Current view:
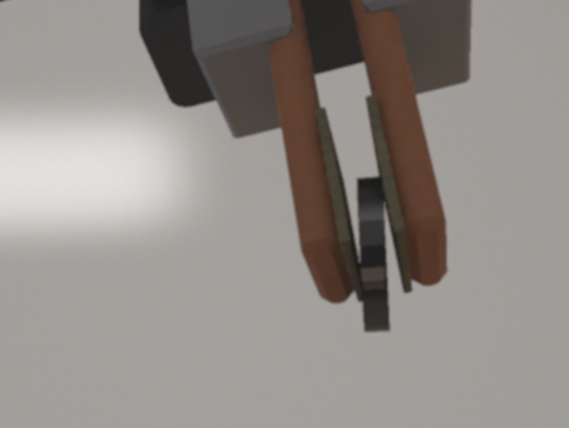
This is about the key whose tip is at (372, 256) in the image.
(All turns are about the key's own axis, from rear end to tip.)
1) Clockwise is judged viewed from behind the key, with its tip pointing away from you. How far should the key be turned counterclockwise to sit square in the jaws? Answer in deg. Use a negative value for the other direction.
-8
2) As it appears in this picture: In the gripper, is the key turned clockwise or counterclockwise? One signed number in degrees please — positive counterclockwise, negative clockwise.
-8
